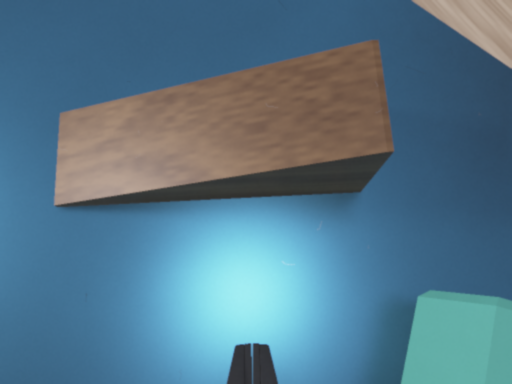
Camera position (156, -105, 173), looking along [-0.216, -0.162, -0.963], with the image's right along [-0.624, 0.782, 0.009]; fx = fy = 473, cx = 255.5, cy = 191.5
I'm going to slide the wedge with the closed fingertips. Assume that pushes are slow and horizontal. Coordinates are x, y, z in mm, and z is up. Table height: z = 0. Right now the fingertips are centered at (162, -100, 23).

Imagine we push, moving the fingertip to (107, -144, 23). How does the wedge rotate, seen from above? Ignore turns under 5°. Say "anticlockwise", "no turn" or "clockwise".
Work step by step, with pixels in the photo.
The push goes from (252, 351) to (251, 133).
In the photo, it goes mostly up.
The center of mass is at (251, 136). Projected to the push's height, it's at (251, 127).
The push's line passes through the center of mass.
Pushing up, through the center of mass, slides it with almost no turn.
Answer: no turn
